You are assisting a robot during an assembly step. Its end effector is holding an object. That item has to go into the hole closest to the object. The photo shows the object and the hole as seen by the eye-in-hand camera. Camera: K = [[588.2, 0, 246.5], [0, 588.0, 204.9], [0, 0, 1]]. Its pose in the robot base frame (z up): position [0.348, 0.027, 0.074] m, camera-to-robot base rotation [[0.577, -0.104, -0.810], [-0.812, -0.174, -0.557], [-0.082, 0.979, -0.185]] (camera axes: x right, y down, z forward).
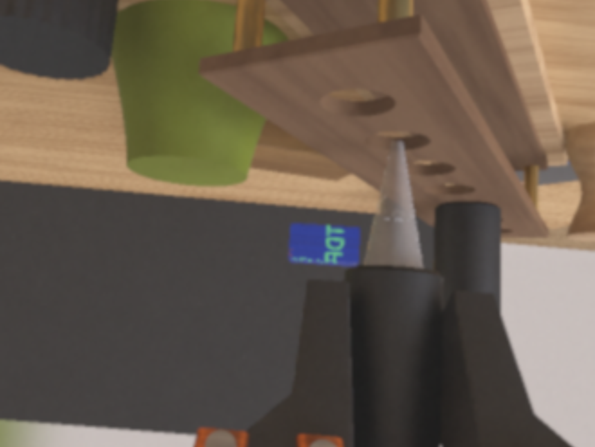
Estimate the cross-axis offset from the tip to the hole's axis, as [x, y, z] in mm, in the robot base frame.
[0.5, 0.4, 0.0]
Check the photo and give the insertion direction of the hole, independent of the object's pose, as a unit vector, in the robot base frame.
[0.00, 0.00, -1.00]
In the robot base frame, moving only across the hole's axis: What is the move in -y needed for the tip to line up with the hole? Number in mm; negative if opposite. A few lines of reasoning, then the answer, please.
Move right ≈ 0.1 mm, along [0.75, -0.66, 0.00]
Move away from the camera ≈ -0.6 mm, along [-0.66, -0.75, 0.00]
y: 0.1 × -0.66 + -0.6 × -0.75 = 0.4 mm
Answer: -0.4
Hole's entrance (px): (397, 141)
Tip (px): (397, 142)
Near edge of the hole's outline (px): (397, 131)
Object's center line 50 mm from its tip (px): (388, 391)
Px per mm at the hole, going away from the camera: 1.5
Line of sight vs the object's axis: 72 deg
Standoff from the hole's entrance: 0.2 mm
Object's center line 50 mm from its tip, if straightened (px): (387, 391)
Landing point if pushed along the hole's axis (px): (397, 142)
